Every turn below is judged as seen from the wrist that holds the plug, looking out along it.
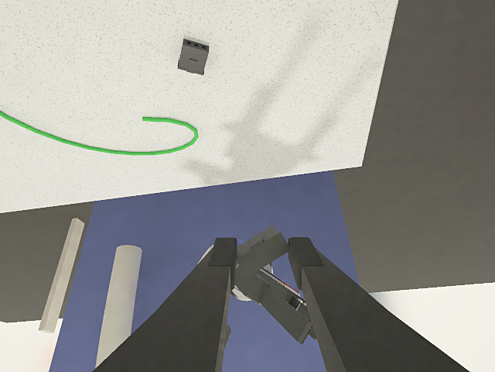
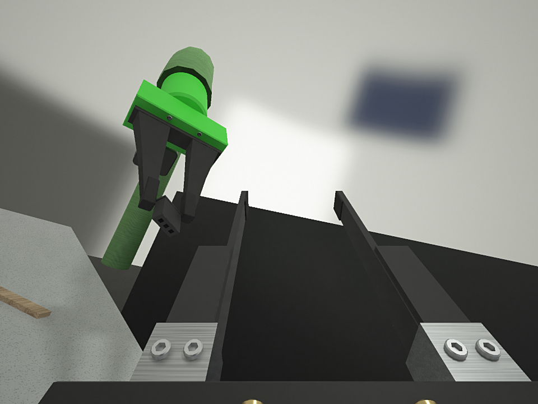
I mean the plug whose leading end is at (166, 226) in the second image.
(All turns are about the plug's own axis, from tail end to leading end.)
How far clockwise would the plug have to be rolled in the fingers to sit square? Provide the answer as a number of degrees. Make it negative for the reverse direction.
+31
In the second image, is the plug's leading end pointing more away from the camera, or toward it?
Toward
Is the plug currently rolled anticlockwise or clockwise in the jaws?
Anticlockwise
